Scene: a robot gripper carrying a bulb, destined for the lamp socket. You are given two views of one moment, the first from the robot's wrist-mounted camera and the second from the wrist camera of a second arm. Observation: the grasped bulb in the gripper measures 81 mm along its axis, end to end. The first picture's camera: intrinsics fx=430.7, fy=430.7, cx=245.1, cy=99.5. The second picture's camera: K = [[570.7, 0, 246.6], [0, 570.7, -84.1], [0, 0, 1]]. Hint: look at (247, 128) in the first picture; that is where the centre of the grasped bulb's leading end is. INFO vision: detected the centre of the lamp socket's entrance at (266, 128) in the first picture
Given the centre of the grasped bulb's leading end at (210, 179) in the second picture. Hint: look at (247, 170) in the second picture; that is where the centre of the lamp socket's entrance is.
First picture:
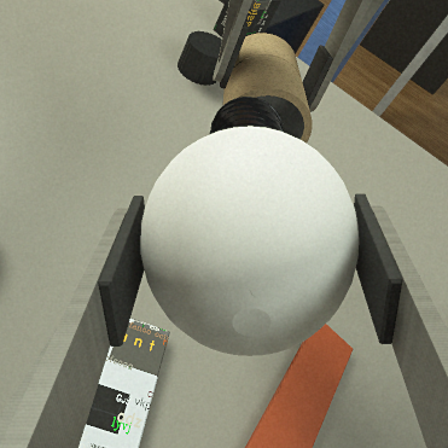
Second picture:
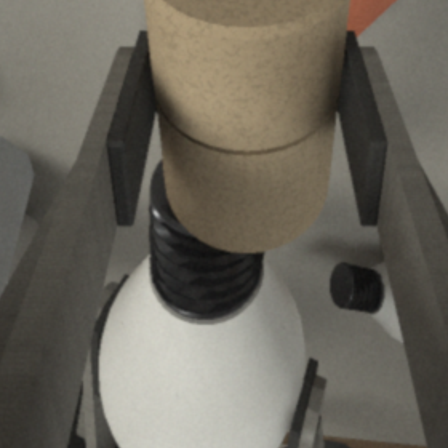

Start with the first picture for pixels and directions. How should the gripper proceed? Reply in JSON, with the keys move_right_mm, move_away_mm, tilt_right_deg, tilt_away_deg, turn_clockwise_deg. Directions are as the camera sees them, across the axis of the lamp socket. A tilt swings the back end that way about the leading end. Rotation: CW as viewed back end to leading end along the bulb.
{"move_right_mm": 7.2, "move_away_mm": 2.8, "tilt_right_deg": 0, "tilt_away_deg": 8, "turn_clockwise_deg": 0}
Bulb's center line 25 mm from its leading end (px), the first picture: (247, 164)
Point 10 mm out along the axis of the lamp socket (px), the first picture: (268, 144)
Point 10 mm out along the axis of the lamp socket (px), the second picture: (247, 200)
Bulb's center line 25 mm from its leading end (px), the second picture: (207, 262)
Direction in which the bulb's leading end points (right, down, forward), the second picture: [0.05, -0.92, -0.38]
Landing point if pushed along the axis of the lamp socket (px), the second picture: (209, 168)
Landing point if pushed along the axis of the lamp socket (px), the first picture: (246, 122)
